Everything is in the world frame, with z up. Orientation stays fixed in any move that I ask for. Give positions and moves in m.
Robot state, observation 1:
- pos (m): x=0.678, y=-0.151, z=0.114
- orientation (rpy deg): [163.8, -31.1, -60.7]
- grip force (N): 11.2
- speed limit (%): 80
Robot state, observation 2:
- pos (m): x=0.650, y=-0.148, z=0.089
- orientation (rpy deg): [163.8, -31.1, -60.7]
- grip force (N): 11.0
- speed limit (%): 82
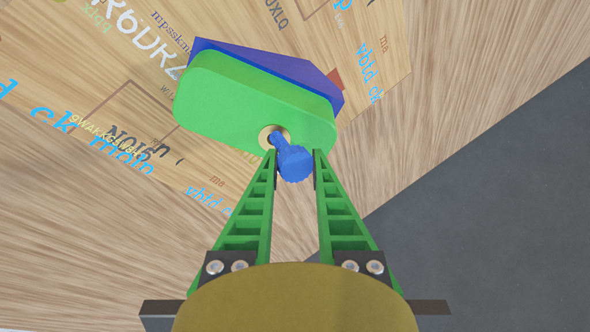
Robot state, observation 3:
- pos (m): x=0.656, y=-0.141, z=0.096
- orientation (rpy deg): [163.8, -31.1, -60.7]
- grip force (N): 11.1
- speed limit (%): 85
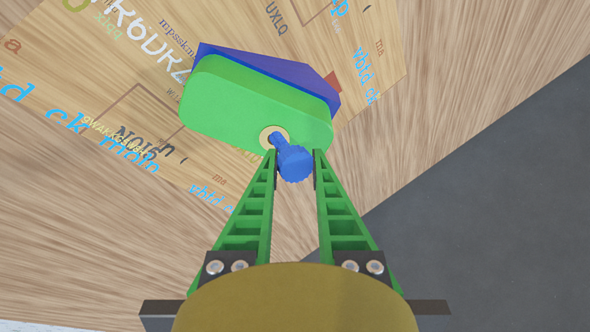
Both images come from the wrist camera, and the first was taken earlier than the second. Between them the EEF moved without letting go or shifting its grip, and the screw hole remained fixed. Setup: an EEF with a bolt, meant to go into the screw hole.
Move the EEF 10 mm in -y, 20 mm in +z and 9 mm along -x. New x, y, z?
x=0.647, y=-0.151, z=0.116

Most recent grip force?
11.1 N
